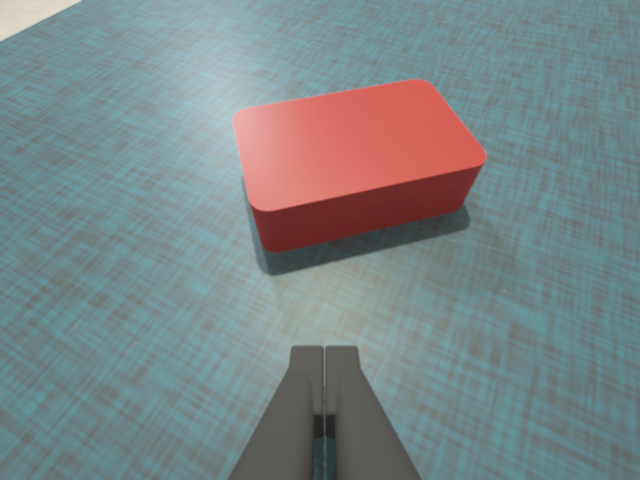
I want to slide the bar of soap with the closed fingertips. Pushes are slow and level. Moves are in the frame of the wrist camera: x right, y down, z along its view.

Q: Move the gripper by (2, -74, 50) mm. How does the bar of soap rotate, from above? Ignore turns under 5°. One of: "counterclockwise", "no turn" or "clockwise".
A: clockwise
